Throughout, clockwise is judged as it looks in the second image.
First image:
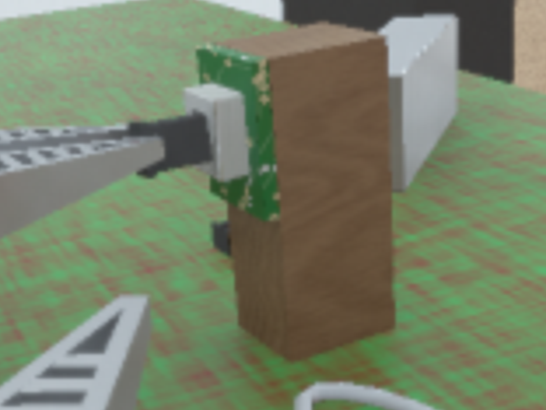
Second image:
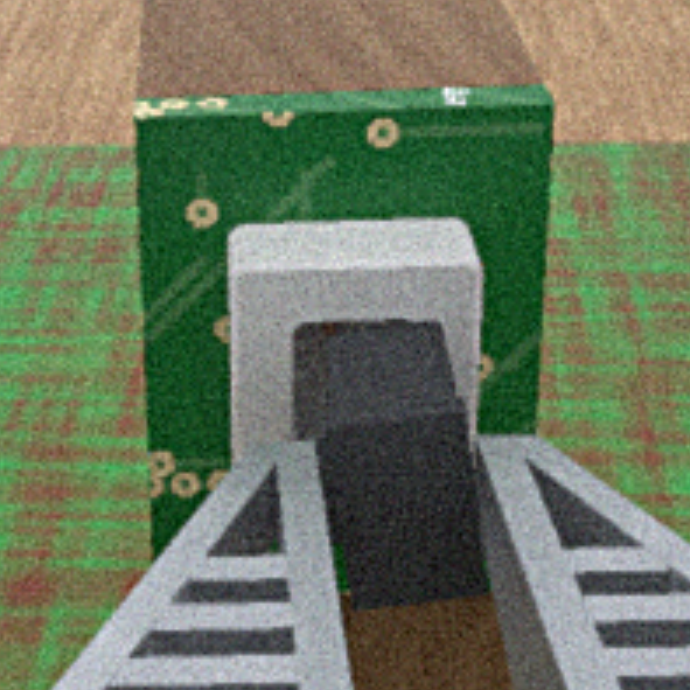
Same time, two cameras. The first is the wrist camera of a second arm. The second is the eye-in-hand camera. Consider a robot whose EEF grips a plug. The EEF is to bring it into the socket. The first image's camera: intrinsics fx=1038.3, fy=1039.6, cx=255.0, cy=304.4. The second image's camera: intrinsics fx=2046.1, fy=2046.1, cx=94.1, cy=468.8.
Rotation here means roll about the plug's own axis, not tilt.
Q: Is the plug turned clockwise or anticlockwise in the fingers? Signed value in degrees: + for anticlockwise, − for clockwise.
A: 8
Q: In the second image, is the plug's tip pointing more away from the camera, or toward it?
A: away
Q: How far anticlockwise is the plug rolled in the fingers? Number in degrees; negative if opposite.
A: 8
